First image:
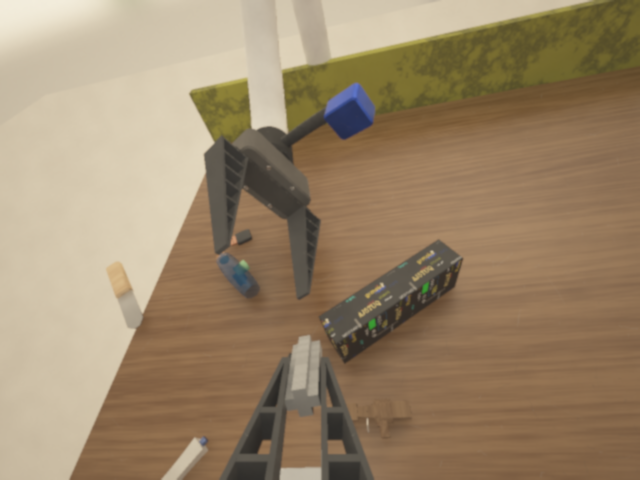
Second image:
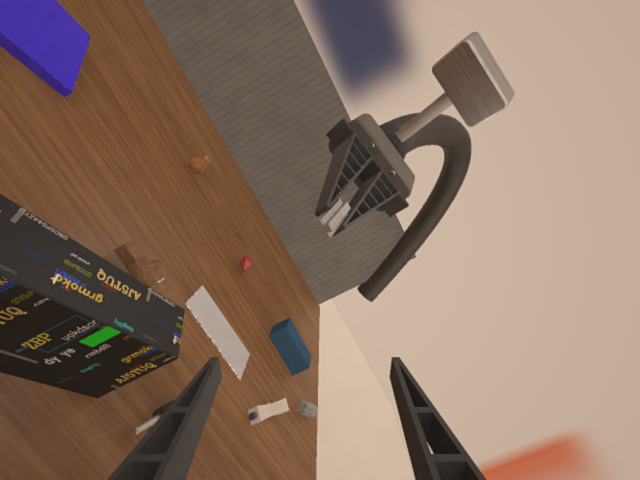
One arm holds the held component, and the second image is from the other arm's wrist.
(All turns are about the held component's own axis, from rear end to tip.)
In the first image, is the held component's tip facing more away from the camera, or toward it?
Away

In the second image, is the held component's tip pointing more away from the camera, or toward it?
Toward

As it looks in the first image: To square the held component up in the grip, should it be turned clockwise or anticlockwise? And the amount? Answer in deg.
Clockwise, 13°
